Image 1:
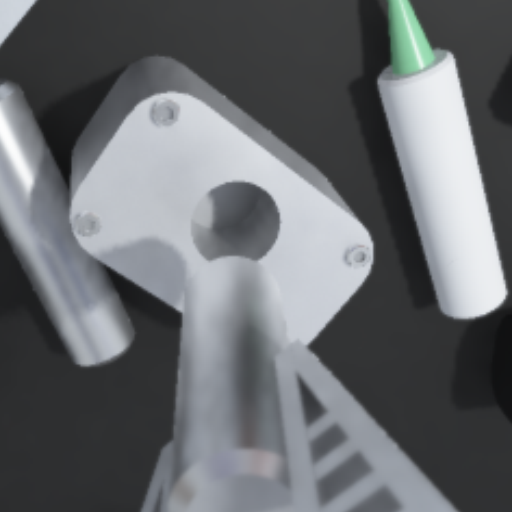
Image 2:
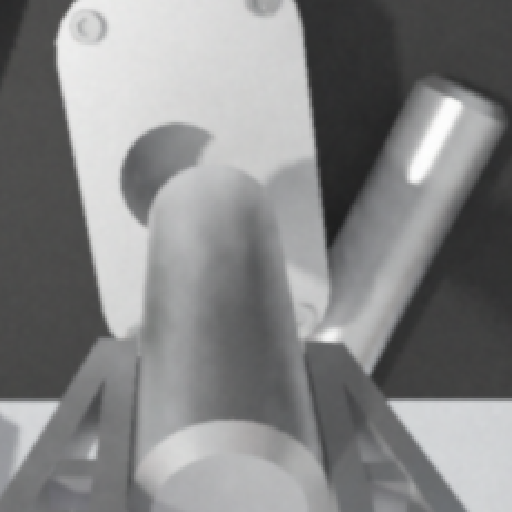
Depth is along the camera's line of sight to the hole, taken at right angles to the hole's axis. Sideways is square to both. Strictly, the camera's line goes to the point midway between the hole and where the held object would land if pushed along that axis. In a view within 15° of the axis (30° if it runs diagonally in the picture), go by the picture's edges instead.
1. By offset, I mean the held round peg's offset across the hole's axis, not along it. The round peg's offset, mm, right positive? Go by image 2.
6.3 mm
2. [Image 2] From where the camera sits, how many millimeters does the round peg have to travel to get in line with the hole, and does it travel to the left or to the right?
6.3 mm, to the left
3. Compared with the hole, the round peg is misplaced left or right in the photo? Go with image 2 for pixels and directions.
Right
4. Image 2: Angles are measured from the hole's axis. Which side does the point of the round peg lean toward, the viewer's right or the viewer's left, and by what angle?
The viewer's left, 3°
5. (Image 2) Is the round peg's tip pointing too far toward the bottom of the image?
No
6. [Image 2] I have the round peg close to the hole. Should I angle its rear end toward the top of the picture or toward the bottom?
Top
